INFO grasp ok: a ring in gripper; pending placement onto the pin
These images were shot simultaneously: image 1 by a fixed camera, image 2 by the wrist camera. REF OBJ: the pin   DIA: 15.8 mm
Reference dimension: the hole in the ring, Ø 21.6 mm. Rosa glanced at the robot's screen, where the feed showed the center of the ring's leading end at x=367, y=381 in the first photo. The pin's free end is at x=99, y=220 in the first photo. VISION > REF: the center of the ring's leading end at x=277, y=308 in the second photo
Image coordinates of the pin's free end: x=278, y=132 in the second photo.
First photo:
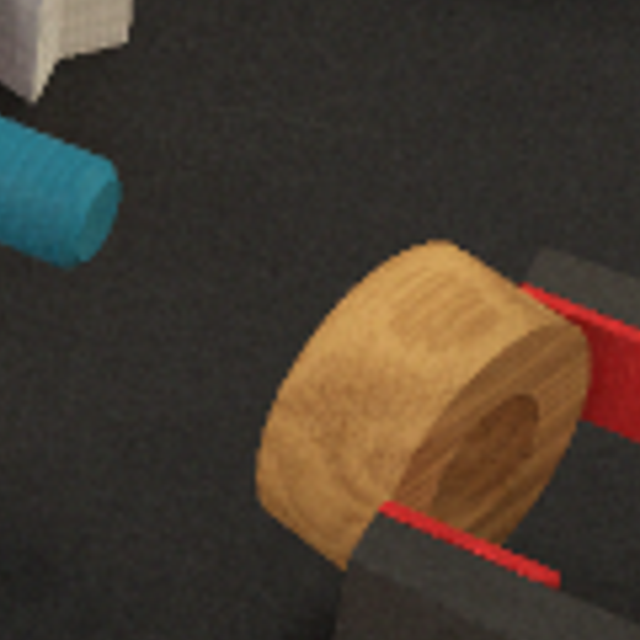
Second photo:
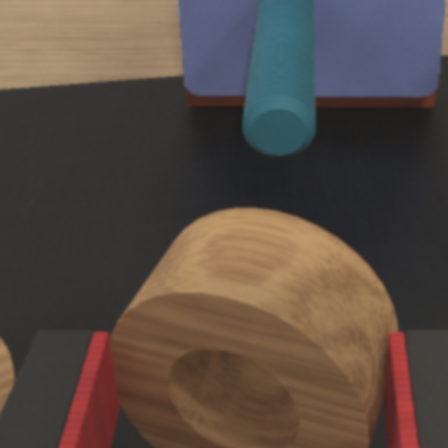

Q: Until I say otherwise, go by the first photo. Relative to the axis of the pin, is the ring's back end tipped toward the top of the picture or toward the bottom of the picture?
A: Down
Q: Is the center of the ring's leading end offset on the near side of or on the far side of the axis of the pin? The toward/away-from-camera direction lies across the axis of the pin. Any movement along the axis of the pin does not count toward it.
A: Far side
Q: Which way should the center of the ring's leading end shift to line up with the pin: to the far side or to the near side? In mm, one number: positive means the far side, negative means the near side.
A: -7
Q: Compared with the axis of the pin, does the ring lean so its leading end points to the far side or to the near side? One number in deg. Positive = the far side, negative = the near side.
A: +13.4
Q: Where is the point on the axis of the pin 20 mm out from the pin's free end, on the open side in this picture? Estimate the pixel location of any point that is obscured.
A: x=231, y=274
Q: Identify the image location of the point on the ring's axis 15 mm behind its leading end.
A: x=453, y=443
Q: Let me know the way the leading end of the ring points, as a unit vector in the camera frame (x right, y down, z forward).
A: [-0.71, -0.45, 0.54]
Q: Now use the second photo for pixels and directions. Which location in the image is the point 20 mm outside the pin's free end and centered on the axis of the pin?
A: x=275, y=190
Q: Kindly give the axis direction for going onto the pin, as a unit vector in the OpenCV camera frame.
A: [0.00, -0.44, 0.90]
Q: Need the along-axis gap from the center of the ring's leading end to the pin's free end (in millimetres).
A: 41
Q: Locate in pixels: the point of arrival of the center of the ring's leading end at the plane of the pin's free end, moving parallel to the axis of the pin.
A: x=283, y=169
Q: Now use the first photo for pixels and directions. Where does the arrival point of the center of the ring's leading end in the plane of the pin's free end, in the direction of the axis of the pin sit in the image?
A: x=97, y=269
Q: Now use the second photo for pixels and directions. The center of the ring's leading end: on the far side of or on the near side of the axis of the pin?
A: Far side
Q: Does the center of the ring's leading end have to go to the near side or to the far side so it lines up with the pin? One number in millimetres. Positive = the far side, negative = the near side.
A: -10
